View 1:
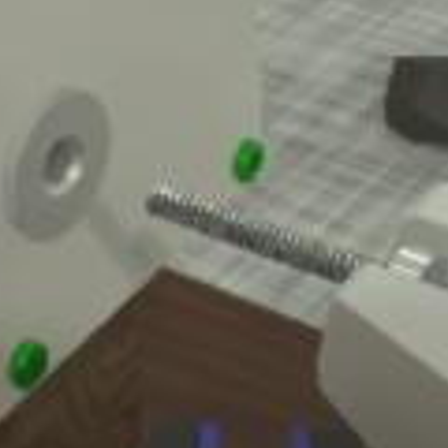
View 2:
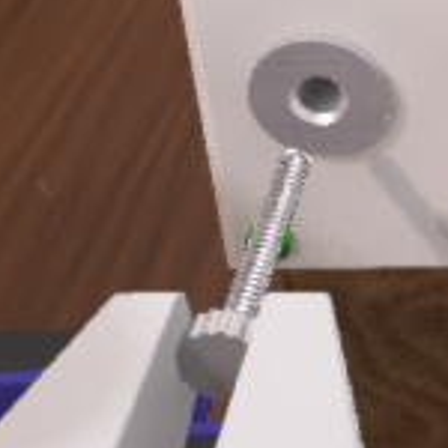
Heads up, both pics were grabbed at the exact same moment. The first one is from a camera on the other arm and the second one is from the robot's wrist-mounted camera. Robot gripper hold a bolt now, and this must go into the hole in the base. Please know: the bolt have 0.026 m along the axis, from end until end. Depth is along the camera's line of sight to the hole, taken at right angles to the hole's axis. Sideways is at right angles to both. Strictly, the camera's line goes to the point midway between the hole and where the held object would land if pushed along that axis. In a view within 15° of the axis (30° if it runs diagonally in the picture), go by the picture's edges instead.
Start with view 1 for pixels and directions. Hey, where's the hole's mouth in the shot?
(64, 165)
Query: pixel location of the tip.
(153, 197)
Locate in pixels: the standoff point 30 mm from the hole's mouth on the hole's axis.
(363, 273)
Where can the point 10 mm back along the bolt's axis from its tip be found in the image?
(252, 234)
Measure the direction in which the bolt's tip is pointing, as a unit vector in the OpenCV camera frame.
[-0.80, -0.28, 0.52]
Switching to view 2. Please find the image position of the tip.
(296, 161)
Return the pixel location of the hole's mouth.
(317, 99)
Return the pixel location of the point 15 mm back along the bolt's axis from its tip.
(255, 271)
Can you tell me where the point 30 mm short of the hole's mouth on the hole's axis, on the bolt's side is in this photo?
(242, 315)
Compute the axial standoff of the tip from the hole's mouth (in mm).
9.8
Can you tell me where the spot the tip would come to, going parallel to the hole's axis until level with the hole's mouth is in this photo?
(317, 99)
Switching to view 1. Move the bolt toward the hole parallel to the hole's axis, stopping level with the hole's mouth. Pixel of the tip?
(63, 165)
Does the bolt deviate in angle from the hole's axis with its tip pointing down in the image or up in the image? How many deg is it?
0.4° up
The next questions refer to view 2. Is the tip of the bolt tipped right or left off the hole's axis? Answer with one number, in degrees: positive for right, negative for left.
+0.6
